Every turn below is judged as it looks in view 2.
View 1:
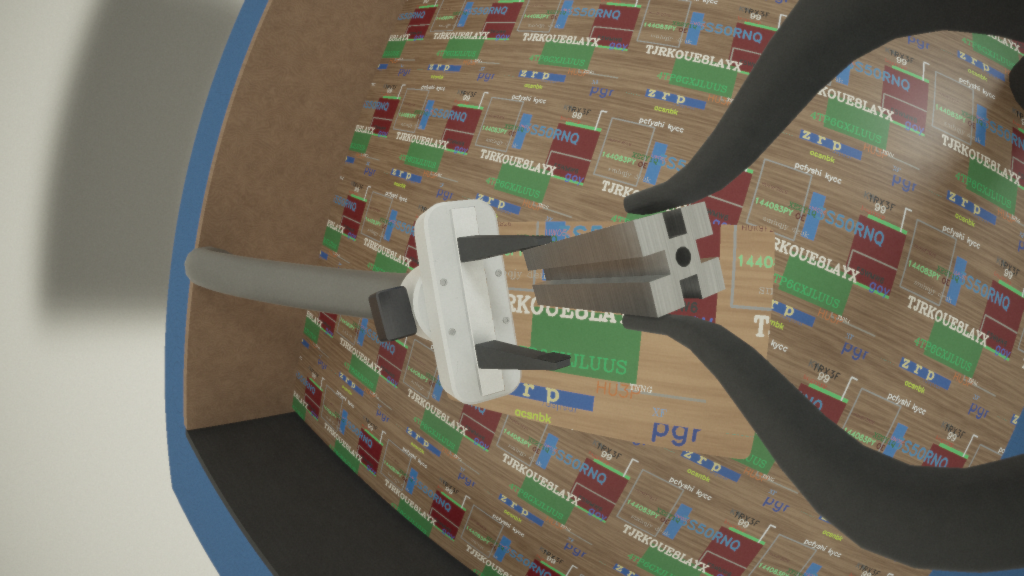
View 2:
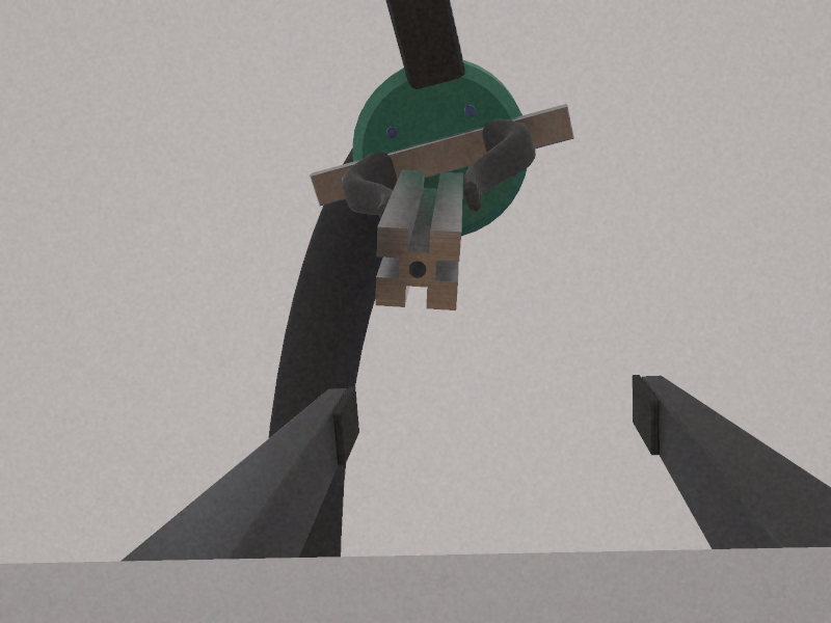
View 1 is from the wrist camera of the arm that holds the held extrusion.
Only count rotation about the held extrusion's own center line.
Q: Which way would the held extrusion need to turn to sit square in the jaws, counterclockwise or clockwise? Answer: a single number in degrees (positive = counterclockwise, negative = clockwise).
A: 18.1

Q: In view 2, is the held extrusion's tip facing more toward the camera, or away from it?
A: toward
